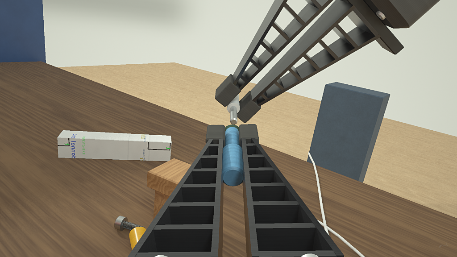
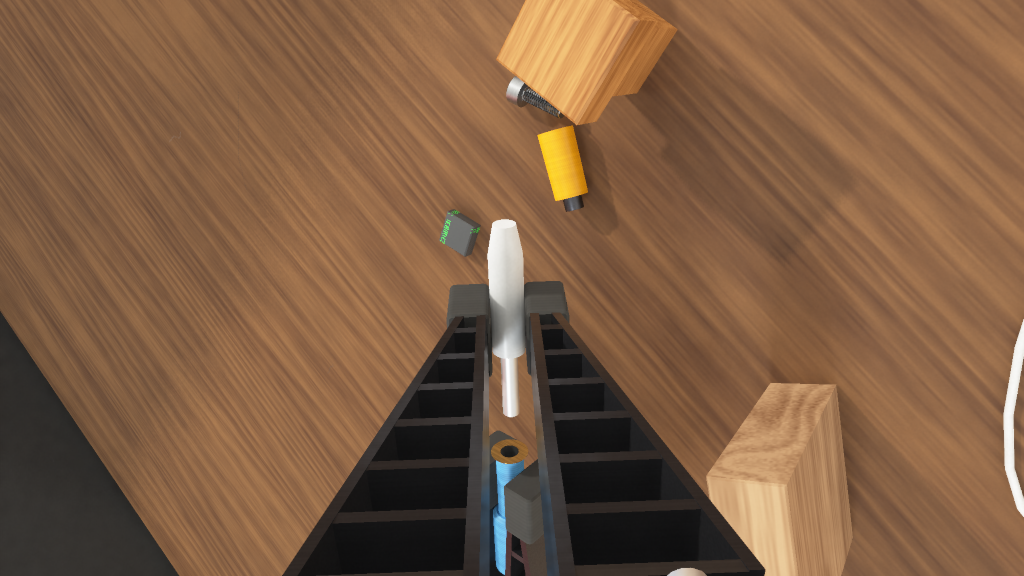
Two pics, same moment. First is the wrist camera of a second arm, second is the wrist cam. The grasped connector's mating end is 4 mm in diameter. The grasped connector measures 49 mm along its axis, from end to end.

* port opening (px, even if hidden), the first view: (232, 132)
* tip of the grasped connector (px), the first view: (233, 121)
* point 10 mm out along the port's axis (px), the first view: (231, 123)
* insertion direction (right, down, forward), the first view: [-0.01, 0.47, -0.88]
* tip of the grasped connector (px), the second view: (511, 413)
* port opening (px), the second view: (509, 451)
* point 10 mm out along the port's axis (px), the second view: (508, 418)
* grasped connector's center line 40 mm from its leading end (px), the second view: (505, 261)
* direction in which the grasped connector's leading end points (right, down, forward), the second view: [0.03, 0.88, 0.47]
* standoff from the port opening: 12.1 mm
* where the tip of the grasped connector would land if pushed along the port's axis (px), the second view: (512, 453)
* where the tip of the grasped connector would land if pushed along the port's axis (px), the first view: (234, 132)
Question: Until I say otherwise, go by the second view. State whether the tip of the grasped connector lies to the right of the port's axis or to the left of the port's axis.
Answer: right
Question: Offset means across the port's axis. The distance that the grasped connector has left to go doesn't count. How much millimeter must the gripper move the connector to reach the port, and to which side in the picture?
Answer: 0.8 mm to the left
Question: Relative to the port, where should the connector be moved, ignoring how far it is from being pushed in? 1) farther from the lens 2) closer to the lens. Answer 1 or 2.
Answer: 1
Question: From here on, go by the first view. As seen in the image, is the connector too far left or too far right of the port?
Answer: Too far right
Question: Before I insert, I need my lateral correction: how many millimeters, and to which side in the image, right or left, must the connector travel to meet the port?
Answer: 1.1 mm, left
